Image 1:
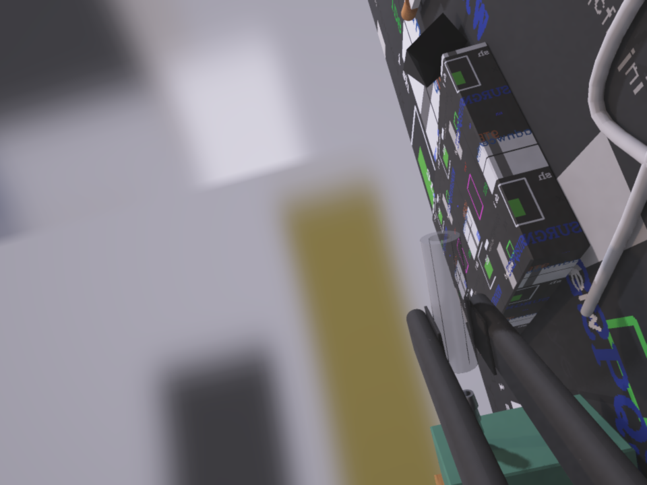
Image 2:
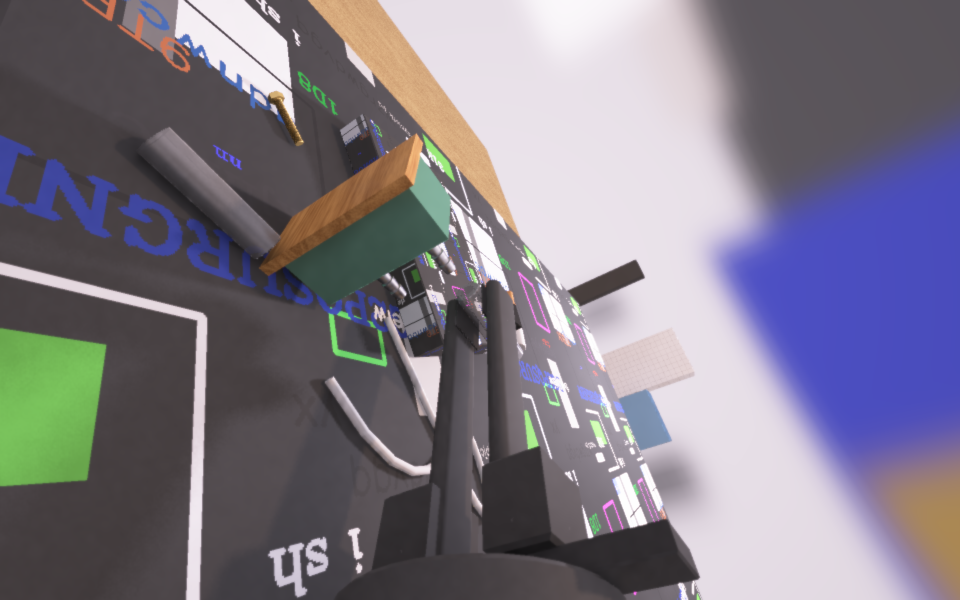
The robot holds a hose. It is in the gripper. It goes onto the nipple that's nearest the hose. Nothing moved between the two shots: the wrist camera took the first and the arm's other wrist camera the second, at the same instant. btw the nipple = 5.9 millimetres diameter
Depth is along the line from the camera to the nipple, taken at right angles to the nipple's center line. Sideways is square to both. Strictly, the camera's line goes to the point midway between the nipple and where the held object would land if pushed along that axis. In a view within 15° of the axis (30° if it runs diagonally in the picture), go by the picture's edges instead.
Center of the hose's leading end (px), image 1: (459, 363)
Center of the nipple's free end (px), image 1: (466, 393)
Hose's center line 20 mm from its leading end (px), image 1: (450, 305)
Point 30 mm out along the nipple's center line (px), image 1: (447, 306)
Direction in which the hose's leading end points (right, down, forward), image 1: [0.22, 0.93, 0.28]
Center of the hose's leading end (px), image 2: (466, 290)
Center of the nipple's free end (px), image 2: (450, 270)
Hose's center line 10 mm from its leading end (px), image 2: (478, 307)
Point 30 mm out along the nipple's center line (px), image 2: (488, 316)
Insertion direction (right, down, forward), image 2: [-0.52, -0.64, -0.56]
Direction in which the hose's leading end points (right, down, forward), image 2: [-0.48, -0.71, -0.51]
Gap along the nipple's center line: 11 mm
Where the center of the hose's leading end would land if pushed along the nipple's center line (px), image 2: (451, 271)
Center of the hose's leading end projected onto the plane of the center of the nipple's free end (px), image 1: (466, 395)
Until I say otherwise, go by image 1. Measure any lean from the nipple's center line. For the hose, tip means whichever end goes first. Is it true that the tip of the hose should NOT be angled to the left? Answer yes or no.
yes
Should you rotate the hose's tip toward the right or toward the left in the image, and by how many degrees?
Toward the right, 3°
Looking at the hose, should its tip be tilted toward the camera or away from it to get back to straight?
toward
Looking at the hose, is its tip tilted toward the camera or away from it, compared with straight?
away
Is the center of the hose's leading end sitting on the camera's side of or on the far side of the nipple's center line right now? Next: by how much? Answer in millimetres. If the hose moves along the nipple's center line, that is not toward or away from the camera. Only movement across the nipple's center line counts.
1 mm to the camera's side
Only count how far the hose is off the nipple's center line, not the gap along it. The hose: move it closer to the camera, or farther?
Farther
